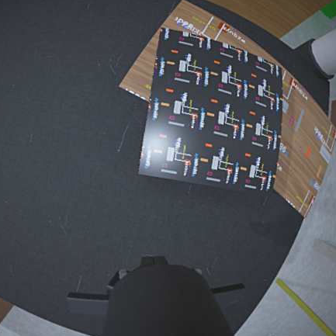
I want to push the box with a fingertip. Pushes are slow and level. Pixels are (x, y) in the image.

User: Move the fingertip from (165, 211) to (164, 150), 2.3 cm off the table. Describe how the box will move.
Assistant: It slides, and turns clockwise by about 10° (seen from above).
